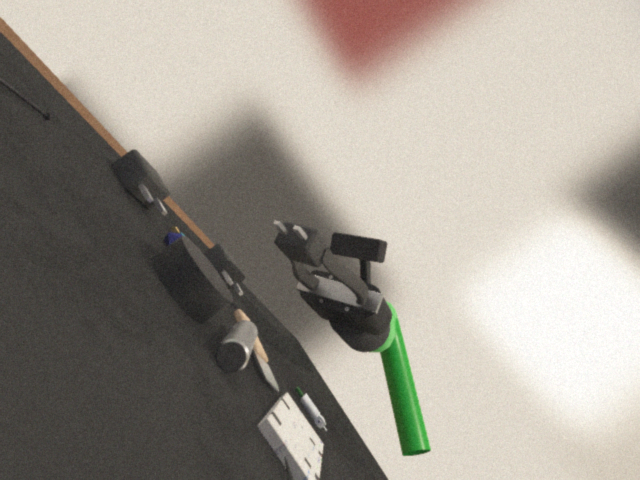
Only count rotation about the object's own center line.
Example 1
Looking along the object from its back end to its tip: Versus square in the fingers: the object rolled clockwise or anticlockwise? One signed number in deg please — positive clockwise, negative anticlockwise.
-2
